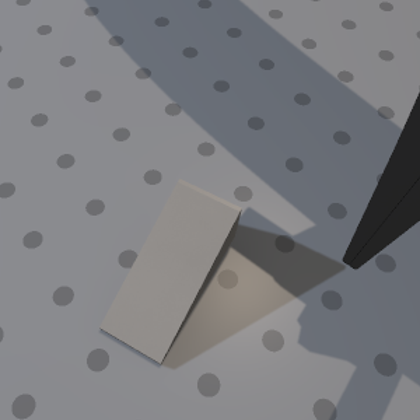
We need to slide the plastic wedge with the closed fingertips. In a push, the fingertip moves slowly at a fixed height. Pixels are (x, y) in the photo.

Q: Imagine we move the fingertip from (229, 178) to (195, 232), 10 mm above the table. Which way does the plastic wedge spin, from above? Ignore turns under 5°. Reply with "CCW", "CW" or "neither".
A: neither
